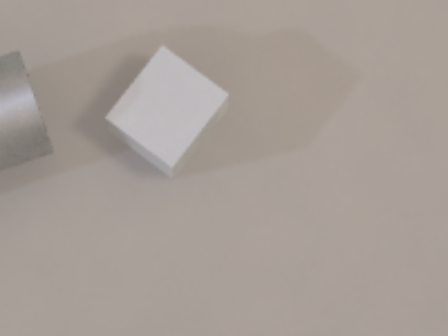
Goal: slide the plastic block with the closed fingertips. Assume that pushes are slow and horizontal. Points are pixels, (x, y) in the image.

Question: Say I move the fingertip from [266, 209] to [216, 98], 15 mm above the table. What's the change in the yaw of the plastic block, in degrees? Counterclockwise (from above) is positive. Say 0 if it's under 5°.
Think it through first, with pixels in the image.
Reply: In the image, it goes mostly up.
The center of mass is at [167, 112].
The push's line passes right of the center of mass.
Pushing up, right of the center of mass, turns it counterclockwise.
Answer: 23
